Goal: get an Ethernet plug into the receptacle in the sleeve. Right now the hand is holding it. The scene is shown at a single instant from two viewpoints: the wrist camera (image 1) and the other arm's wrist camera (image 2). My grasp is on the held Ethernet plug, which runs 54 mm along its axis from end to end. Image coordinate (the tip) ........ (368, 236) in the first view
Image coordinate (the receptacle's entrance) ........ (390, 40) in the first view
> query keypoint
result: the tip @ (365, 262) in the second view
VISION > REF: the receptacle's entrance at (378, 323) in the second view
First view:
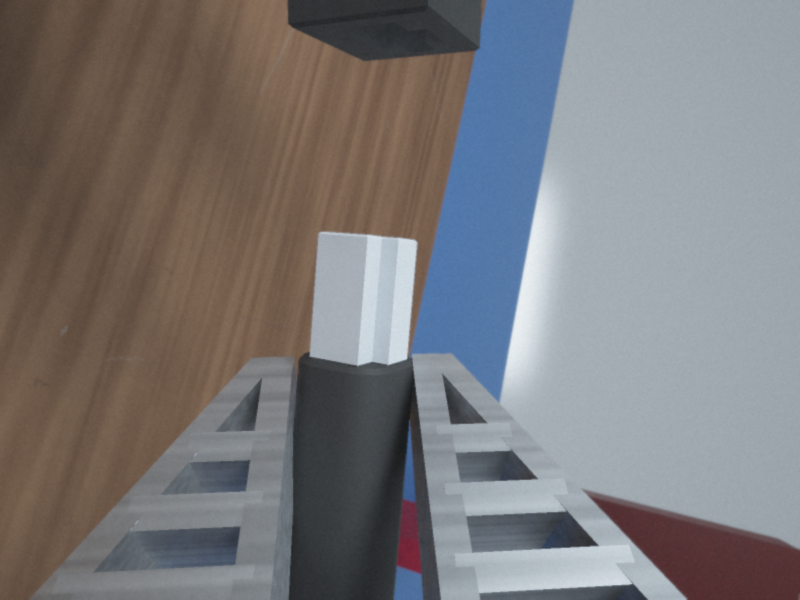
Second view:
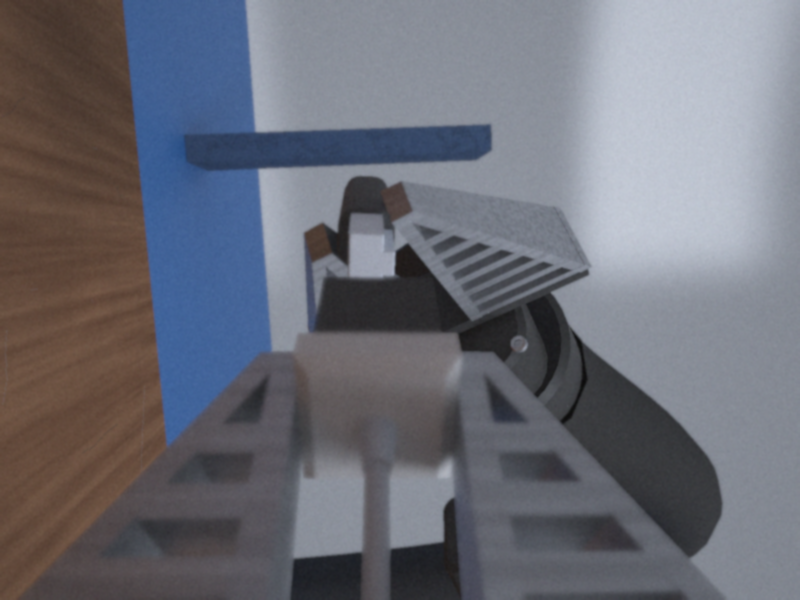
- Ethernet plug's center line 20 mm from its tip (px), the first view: (355, 395)
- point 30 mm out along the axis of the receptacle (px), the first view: (386, 297)
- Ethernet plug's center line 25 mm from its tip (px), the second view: (366, 227)
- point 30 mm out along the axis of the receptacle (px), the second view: (378, 244)
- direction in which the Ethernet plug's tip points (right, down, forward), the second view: [0.05, 0.39, -0.92]
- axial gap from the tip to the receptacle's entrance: 22.5 mm
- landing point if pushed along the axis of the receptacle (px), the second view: (362, 325)
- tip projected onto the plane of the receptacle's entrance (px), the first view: (369, 41)

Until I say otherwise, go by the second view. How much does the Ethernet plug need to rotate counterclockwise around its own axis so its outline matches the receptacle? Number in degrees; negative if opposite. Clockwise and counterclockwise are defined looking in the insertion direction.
-2

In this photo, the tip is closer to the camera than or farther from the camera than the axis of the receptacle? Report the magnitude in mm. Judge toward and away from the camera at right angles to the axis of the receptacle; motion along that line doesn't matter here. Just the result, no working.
0.5 mm farther

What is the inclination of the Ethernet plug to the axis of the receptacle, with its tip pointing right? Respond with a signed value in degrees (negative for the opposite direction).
+1

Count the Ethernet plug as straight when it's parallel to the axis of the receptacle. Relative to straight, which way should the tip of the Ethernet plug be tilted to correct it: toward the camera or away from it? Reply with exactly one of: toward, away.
away

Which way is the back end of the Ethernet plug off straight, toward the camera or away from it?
Away from the camera, by 7°.
